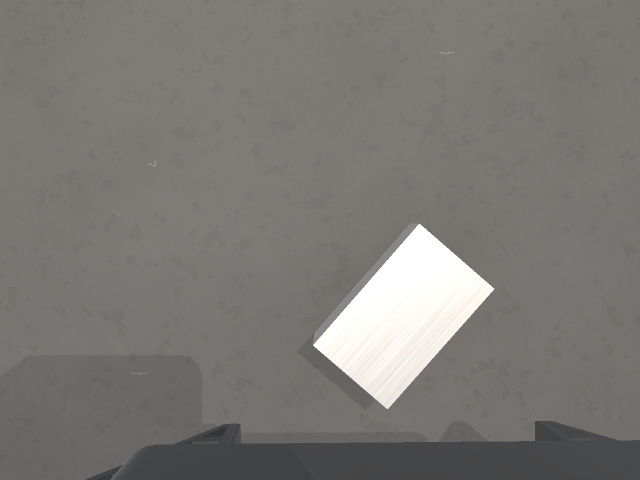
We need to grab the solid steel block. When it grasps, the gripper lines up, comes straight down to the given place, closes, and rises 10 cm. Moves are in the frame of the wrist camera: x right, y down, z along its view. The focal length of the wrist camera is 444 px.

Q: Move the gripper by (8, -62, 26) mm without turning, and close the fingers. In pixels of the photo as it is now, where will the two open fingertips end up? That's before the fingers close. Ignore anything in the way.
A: (278, 217) and (518, 213)

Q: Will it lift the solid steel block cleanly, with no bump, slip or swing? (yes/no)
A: no

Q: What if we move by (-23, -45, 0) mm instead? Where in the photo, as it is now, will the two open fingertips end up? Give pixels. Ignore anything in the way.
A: (156, 277) and (449, 274)

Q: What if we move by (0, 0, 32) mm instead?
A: (257, 401) and (489, 398)
